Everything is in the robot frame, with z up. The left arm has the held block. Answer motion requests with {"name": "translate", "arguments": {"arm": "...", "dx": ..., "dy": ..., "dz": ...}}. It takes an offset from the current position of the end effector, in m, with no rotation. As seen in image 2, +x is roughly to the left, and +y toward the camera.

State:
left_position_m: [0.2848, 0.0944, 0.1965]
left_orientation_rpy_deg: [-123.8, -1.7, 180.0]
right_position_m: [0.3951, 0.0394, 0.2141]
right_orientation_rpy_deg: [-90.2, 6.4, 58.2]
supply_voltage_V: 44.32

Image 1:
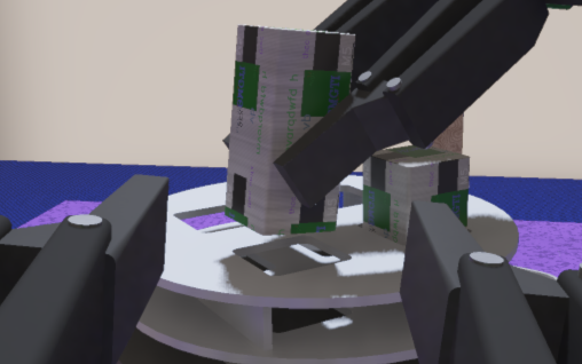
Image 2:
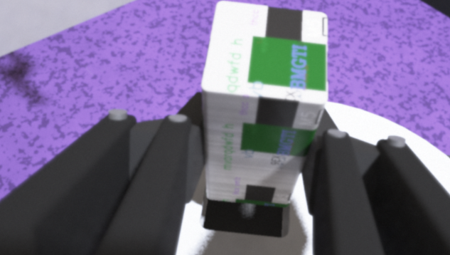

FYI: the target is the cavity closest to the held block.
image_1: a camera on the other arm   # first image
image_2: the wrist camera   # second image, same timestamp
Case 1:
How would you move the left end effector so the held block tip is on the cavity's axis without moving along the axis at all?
{"name": "translate", "arguments": {"arm": "left", "dx": 0.0001, "dy": 0.0044, "dz": 0.0000}}
